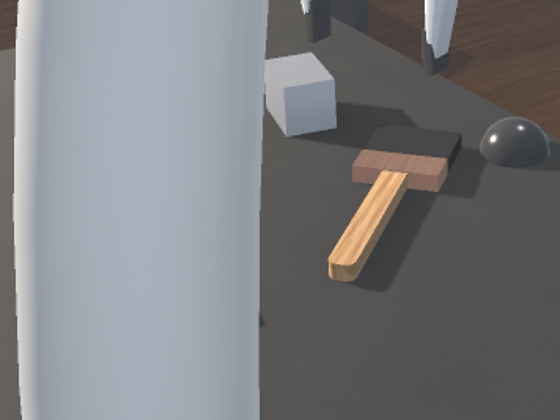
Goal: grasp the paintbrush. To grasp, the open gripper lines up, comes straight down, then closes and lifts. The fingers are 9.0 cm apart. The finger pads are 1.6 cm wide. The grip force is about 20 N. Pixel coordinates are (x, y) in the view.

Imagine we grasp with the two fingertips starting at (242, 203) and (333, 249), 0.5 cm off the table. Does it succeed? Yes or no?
No
